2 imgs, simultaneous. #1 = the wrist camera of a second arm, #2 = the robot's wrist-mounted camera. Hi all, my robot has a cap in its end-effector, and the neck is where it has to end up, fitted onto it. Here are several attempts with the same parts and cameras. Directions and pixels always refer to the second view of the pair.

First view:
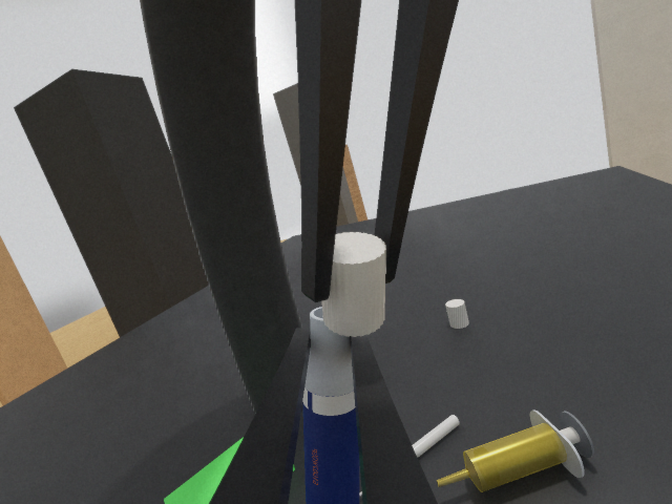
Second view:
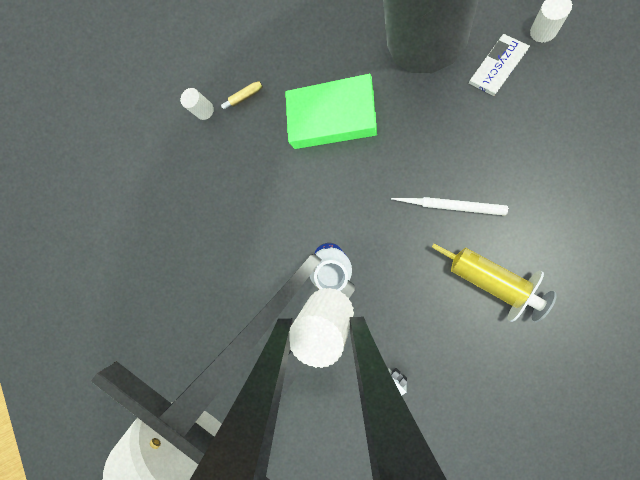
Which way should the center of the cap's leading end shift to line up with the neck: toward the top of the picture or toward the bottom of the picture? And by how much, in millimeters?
Up, 15.1 mm

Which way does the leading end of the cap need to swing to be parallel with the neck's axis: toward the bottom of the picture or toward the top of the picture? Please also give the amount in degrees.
Down, 12 deg

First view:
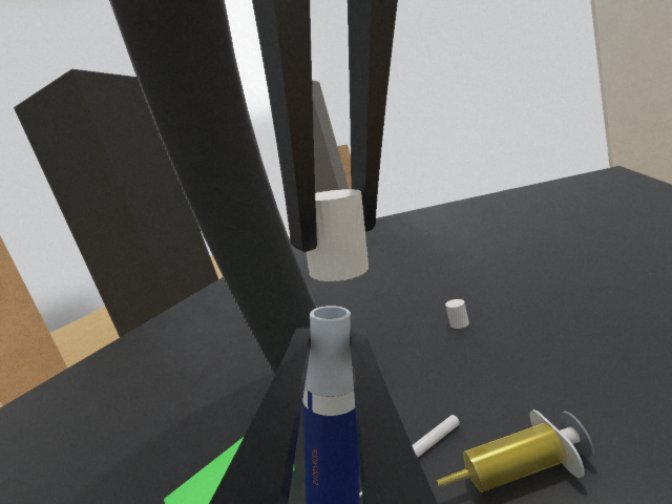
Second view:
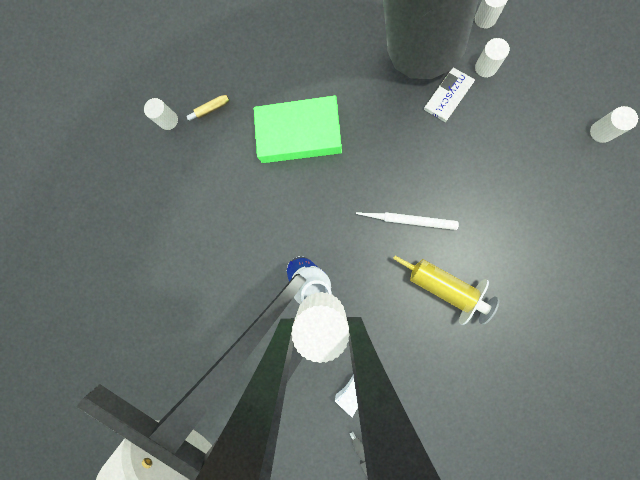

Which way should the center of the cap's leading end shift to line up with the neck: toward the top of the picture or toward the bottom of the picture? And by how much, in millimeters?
Up, 5.7 mm

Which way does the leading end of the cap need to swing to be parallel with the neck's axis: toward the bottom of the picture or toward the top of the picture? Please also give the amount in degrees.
0 deg

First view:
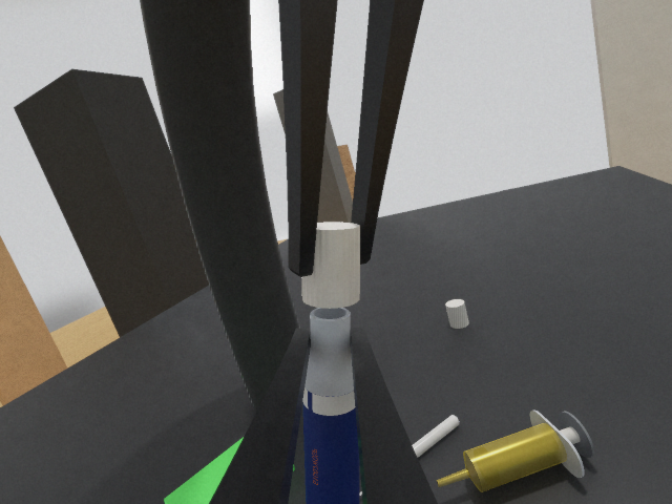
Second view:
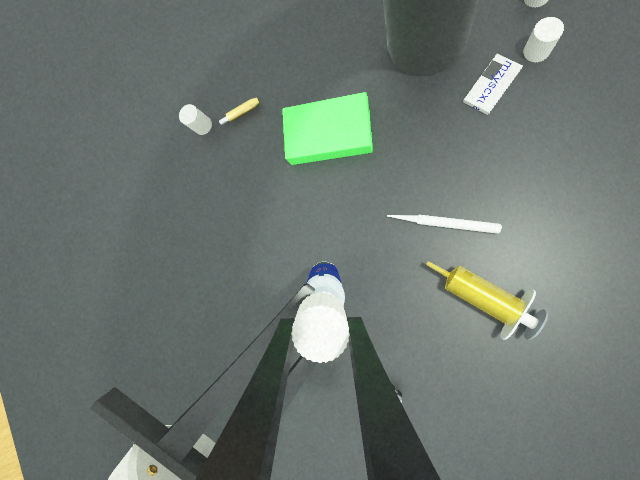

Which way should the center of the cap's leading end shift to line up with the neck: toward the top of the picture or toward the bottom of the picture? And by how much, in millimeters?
Up, 2.0 mm

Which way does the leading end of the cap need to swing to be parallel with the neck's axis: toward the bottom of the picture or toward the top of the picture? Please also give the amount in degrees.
0 deg
